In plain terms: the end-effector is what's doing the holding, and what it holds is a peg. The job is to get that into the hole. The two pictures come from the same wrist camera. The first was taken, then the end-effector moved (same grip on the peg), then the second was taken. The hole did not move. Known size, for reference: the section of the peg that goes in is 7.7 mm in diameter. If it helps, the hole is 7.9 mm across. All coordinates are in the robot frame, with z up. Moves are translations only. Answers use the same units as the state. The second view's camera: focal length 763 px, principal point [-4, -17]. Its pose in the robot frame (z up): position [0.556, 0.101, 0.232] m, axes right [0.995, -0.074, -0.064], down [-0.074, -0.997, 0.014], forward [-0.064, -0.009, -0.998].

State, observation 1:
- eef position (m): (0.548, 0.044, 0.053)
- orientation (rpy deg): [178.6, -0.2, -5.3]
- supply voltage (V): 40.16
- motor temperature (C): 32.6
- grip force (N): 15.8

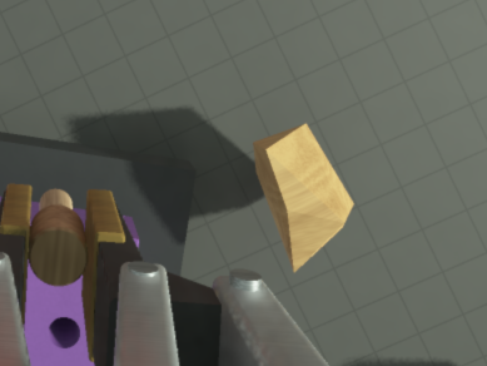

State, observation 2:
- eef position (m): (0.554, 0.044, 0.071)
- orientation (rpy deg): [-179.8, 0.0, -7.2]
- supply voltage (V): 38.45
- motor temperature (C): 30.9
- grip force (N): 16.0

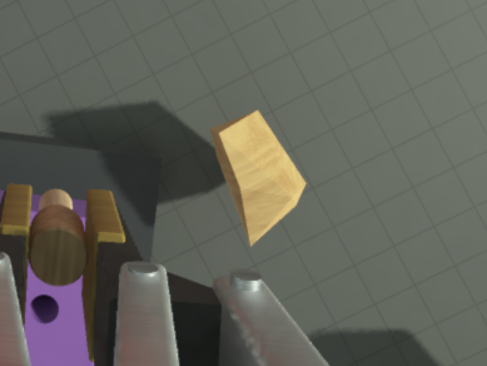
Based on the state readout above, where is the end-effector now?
(0.554, 0.044, 0.071)
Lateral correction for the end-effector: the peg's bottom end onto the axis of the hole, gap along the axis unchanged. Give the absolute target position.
(0.549, 0.008, 0.071)
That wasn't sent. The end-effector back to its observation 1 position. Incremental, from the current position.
(-0.006, 0.000, -0.018)
